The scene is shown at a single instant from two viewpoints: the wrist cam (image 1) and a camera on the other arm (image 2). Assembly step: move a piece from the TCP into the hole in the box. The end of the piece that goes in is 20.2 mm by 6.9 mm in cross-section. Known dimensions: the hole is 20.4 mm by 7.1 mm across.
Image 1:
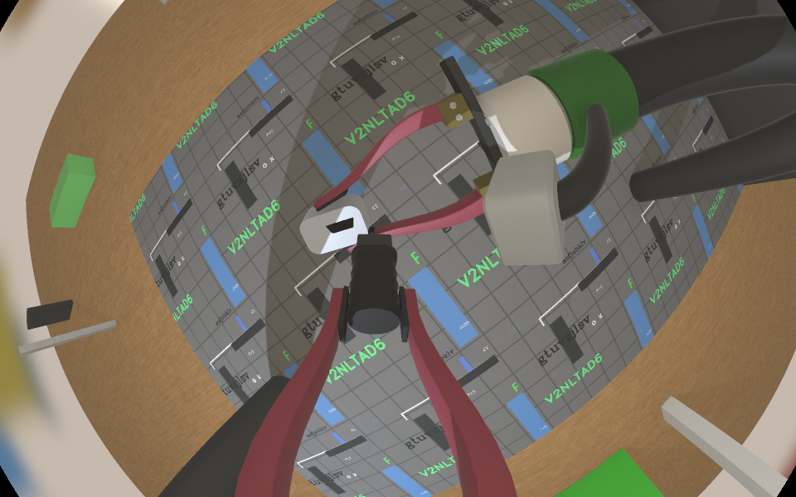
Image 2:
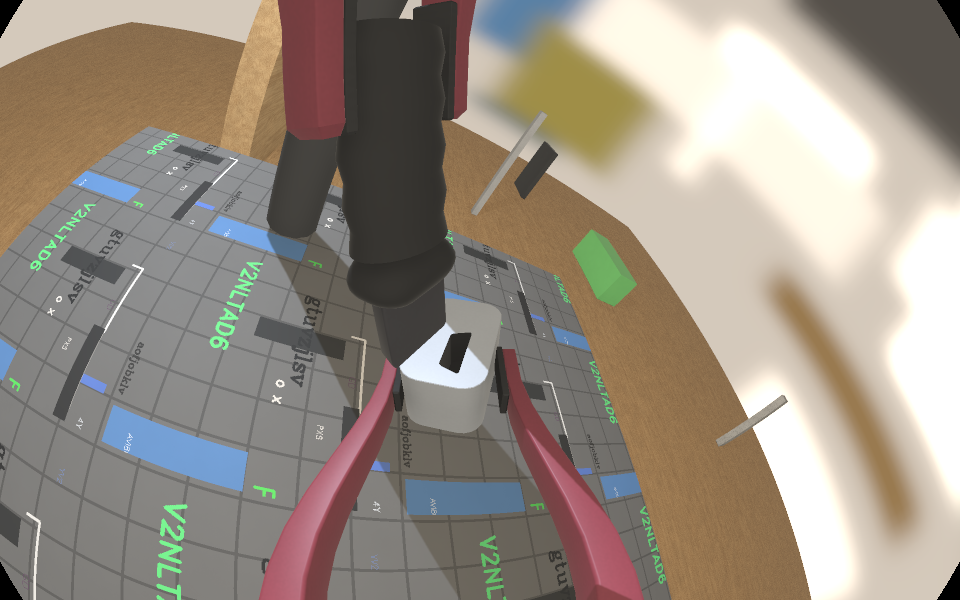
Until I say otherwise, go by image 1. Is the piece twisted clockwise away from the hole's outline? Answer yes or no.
Yes

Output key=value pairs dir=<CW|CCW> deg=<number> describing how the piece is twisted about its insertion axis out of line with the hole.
dir=CW deg=19

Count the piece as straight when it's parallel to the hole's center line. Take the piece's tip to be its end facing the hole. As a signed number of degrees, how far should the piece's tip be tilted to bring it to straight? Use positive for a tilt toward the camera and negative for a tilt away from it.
-2°

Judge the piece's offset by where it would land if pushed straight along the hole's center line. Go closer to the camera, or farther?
Farther.

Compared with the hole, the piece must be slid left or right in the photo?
Left

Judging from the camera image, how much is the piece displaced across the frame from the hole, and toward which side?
22.4 mm toward the right

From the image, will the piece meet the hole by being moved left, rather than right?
Yes
